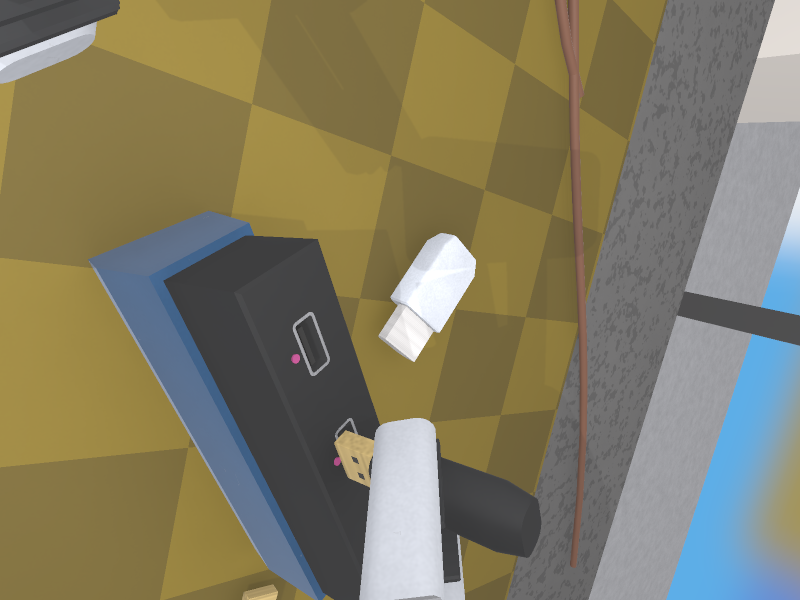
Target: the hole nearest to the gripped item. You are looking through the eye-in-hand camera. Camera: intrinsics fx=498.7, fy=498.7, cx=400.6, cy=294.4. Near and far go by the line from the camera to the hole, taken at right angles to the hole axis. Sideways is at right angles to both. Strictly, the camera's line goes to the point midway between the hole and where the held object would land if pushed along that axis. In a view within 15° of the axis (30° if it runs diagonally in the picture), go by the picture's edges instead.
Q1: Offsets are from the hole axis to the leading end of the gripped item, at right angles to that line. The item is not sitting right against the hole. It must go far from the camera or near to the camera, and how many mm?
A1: Far from the camera, by 2 mm.
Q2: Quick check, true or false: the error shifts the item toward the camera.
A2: True
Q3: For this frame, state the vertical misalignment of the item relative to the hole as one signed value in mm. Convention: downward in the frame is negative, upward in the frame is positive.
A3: -2 mm
